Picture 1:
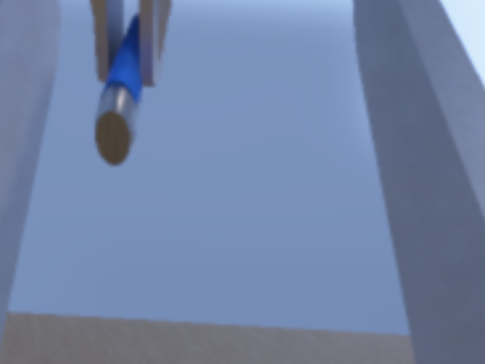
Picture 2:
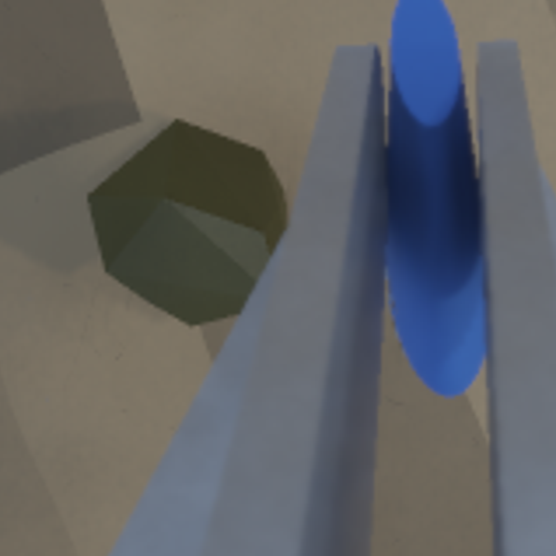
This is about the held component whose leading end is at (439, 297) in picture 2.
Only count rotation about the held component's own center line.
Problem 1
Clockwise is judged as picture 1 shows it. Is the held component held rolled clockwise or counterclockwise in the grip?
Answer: clockwise
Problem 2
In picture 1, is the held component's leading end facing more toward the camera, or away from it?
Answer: toward
